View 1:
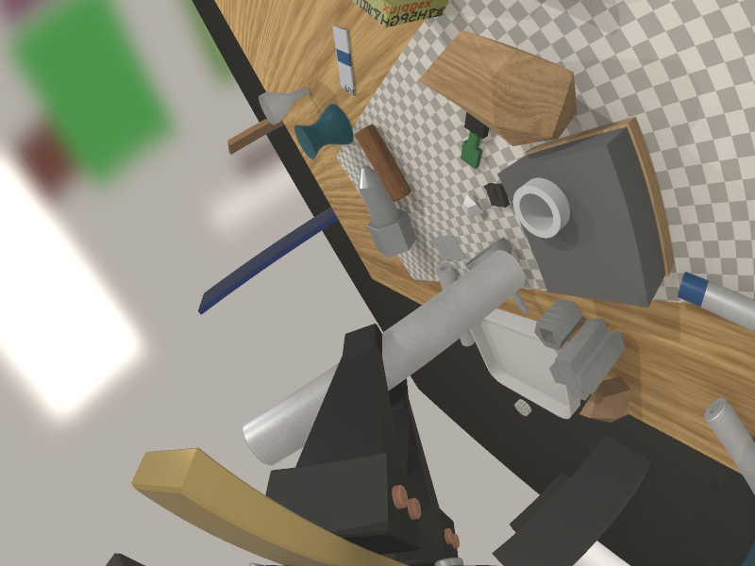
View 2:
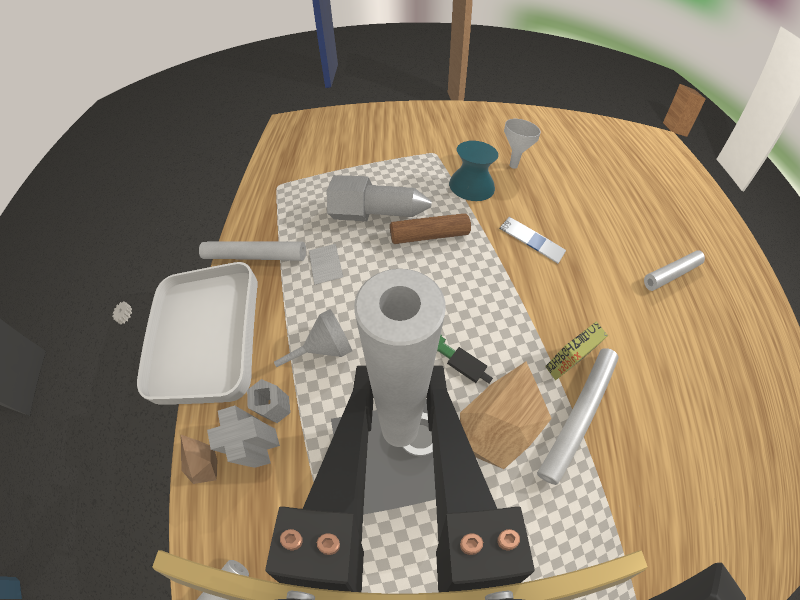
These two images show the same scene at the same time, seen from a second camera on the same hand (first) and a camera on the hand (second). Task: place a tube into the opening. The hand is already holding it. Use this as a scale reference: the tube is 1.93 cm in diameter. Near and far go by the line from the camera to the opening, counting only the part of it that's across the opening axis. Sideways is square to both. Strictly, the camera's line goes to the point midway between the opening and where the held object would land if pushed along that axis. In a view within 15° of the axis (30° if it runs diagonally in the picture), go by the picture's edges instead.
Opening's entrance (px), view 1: [535, 212]
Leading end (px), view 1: [508, 269]
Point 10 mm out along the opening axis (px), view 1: [524, 222]
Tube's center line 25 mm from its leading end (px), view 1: [467, 301]
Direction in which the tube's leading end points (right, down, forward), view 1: [0.82, -0.54, 0.20]
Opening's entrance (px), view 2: [420, 433]
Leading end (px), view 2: [400, 429]
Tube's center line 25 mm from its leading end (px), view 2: [400, 419]
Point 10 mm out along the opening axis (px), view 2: [421, 430]
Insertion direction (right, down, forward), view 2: [0.02, 0.52, 0.85]
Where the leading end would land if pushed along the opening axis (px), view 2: [400, 437]
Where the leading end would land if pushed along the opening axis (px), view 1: [545, 235]

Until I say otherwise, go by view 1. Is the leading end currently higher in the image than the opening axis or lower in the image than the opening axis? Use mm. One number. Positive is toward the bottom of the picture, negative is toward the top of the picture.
11

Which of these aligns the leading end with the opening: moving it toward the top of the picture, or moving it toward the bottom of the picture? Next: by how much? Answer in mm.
Up, 11 mm

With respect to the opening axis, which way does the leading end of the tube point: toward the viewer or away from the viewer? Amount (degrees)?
Toward, 1.1°

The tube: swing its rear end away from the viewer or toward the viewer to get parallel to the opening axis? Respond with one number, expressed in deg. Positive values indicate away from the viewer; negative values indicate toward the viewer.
-1.1

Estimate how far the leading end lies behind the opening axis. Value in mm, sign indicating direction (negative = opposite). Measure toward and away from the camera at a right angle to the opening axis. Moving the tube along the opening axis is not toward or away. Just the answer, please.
6

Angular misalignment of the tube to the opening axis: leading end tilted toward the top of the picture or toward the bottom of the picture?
Down

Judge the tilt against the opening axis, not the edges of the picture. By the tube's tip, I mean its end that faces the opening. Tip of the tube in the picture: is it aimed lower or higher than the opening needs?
lower
